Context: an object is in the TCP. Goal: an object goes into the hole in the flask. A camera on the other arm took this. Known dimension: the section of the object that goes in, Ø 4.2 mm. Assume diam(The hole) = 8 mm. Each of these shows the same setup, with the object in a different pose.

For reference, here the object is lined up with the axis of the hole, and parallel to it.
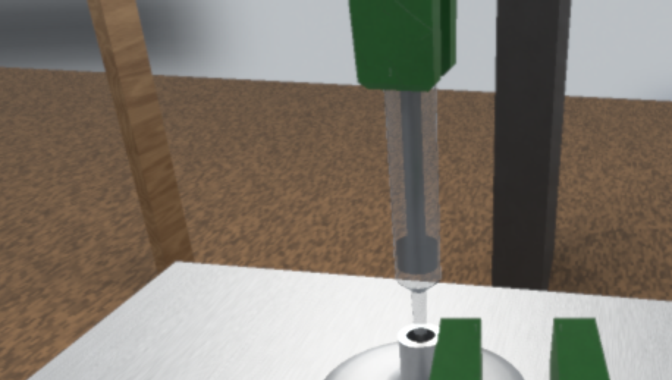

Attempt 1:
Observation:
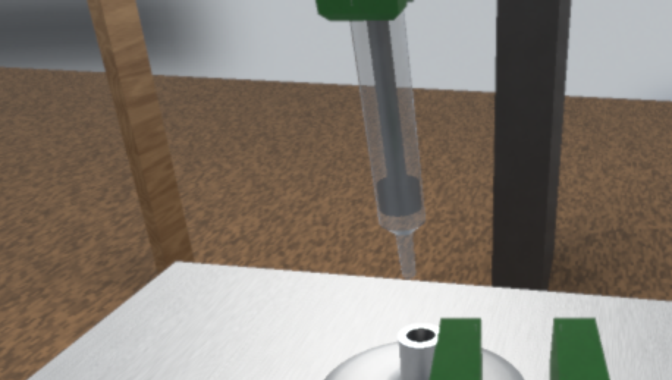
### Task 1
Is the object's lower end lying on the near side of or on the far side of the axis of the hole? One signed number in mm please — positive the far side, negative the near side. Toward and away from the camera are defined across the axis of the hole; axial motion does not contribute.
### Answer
4
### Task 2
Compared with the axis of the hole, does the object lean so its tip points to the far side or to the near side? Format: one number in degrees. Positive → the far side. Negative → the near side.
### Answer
5
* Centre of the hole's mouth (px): [420, 335]
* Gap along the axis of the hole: 15 mm

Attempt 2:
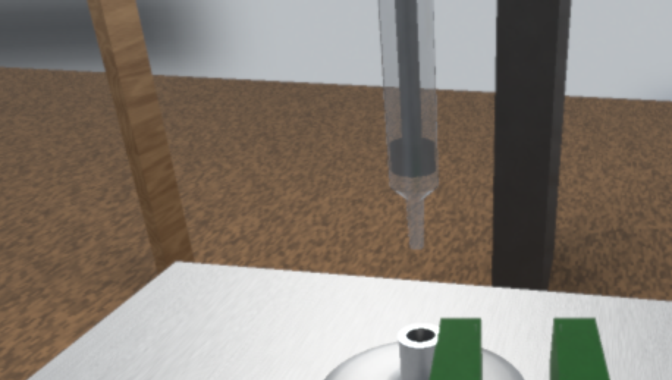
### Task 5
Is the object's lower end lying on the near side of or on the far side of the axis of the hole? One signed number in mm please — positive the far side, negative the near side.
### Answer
-1
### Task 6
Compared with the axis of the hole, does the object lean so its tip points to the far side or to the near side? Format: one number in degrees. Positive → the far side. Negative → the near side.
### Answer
0
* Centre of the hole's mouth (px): [420, 335]
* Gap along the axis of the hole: 25 mm

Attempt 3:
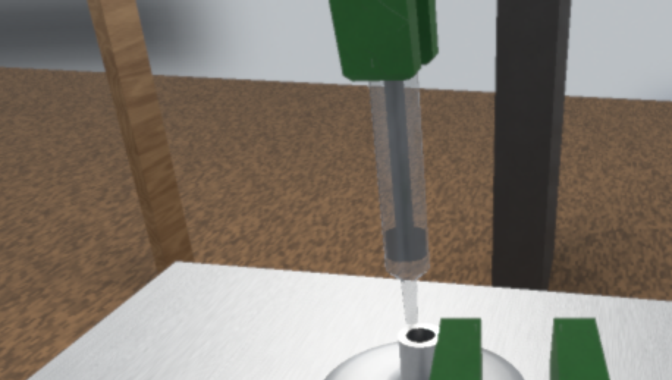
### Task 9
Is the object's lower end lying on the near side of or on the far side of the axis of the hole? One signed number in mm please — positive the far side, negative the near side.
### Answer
5
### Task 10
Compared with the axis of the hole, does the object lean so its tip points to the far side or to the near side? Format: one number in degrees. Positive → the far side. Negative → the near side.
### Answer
-5
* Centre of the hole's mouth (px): [420, 335]
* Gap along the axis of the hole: 1 mm

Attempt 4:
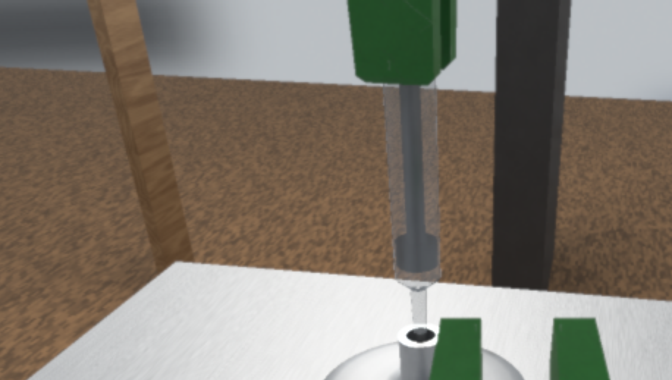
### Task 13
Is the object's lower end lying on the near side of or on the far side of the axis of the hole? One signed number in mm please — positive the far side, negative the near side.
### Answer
-2
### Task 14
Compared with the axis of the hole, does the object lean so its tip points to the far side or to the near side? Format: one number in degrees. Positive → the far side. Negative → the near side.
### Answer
0
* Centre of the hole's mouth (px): [420, 335]
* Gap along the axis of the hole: 3 mm

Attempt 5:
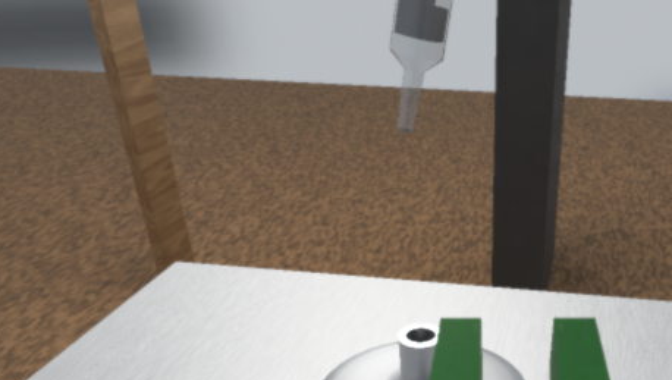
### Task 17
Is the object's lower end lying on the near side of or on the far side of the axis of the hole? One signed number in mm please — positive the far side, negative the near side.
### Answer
-4
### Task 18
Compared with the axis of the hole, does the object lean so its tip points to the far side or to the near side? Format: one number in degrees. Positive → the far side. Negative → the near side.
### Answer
-2
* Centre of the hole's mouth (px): [420, 335]
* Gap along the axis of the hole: 53 mm

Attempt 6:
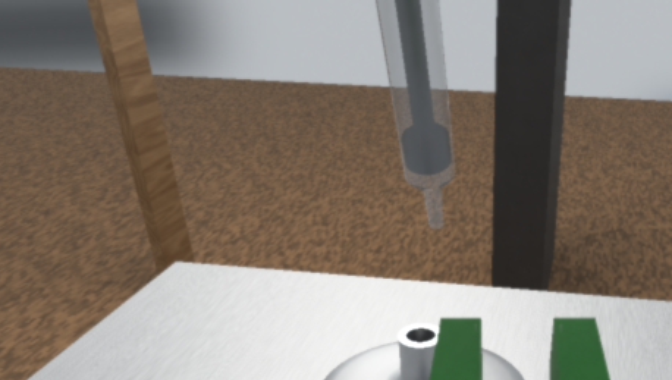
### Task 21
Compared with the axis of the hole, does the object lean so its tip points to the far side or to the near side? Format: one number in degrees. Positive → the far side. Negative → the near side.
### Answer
21
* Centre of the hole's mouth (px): [420, 335]
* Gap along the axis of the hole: 30 mm

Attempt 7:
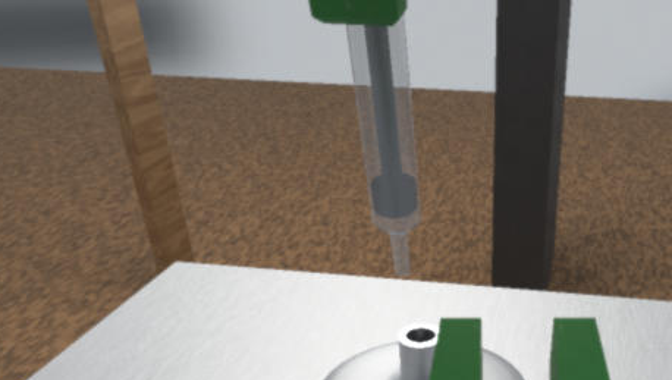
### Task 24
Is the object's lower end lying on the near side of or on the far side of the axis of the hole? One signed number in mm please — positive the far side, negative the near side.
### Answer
1
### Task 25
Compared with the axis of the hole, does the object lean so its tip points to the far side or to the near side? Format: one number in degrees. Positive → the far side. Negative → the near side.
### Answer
11
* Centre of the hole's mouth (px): [420, 335]
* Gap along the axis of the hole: 17 mm
